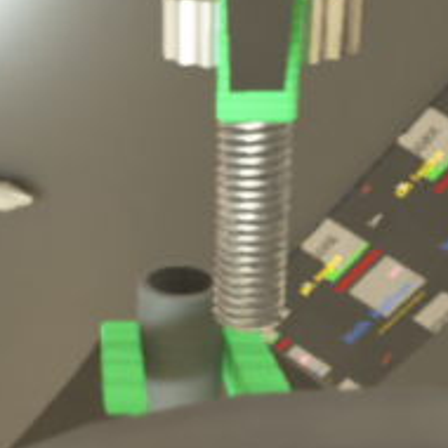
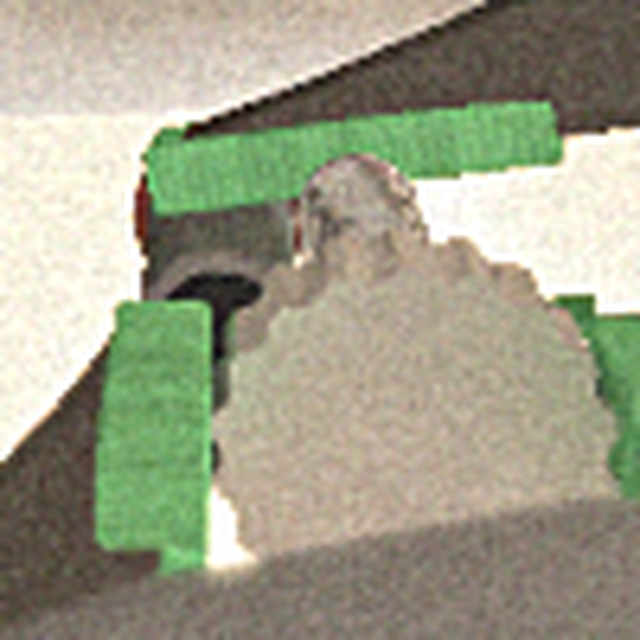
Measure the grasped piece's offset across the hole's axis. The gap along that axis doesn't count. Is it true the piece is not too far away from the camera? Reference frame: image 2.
Yes
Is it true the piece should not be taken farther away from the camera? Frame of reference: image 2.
No
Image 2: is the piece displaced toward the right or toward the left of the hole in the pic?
toward the right
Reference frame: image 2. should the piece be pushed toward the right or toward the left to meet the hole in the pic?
toward the left
